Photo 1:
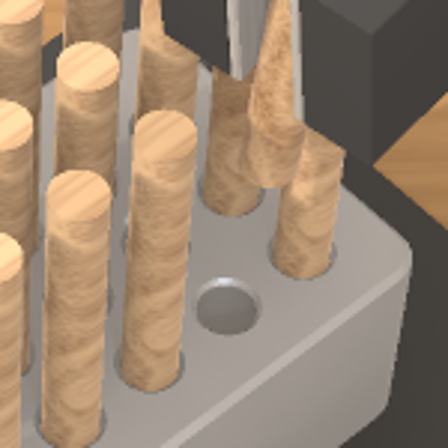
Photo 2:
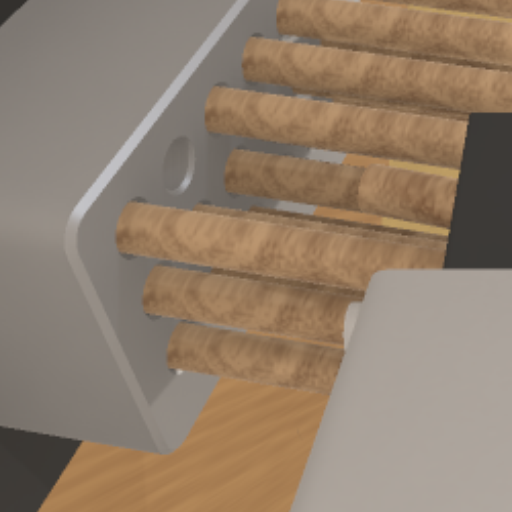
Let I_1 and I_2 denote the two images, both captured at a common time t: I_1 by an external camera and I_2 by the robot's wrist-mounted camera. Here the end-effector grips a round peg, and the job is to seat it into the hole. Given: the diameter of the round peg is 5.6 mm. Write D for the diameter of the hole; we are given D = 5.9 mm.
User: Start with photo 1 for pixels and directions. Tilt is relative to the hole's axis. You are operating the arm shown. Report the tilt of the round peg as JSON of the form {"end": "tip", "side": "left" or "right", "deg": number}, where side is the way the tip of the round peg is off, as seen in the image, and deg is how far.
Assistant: {"end": "tip", "side": "left", "deg": 3.8}
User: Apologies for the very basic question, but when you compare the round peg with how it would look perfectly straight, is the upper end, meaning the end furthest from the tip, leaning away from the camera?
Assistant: Yes
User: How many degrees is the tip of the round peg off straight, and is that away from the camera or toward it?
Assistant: 2.0°, toward the camera
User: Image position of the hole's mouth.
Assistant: x=226, y=306
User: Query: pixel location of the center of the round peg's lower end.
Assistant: x=267, y=164
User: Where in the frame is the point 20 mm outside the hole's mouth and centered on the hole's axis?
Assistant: x=239, y=179
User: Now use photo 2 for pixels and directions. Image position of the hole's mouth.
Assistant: x=179, y=165
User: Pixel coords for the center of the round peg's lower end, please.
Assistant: x=369, y=188
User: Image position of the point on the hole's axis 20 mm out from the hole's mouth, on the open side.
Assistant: x=347, y=191
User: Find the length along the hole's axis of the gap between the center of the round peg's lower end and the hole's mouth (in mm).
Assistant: 23.4 mm
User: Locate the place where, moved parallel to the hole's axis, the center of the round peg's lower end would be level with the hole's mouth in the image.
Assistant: x=169, y=158
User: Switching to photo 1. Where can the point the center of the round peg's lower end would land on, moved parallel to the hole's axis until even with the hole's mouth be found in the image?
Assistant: x=251, y=314
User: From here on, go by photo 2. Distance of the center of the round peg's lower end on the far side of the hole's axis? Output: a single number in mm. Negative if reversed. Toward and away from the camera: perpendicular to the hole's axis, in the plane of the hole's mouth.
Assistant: -2.4
